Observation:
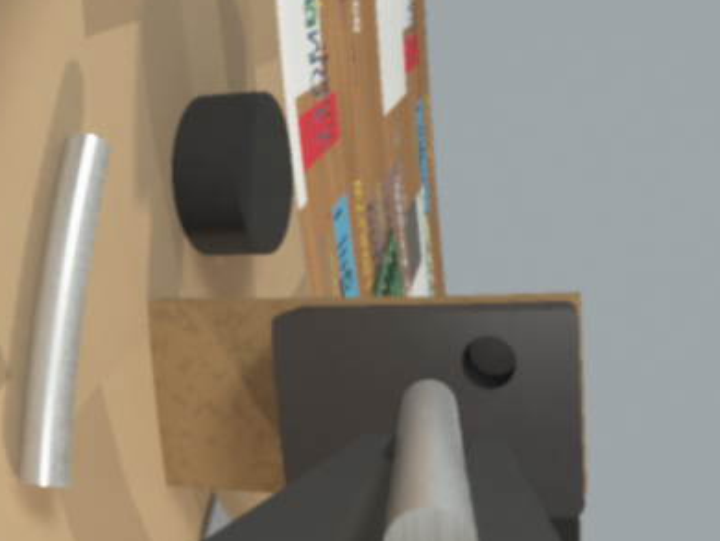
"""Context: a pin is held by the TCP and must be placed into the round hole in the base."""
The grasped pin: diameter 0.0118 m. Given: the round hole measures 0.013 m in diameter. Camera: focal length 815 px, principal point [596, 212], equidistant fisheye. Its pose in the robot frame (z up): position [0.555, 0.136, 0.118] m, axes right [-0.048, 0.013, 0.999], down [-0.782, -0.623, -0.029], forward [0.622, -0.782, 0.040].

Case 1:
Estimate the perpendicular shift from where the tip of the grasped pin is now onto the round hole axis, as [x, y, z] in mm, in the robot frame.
[4.6, 3.7, 11.6]
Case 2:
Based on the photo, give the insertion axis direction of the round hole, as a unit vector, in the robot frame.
[0.62, -0.78, 0.00]
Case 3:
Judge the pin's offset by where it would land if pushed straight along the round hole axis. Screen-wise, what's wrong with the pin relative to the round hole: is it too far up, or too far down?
It's too far down on the screen.
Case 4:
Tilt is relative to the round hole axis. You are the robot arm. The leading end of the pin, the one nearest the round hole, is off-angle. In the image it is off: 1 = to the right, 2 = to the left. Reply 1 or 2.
2
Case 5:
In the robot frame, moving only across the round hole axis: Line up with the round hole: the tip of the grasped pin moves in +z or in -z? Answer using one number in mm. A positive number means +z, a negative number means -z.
11.6
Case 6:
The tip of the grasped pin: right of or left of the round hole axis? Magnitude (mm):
Left, 11.4 mm
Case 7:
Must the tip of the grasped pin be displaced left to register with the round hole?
No
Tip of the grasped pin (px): [429, 406]
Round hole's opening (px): [488, 362]
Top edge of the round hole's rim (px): [488, 335]
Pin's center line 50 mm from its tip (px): [429, 479]
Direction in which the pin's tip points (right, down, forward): [-0.20, 0.00, 0.98]
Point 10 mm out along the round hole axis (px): [484, 370]
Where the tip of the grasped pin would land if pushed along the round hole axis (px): [441, 387]
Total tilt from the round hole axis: 9 deg
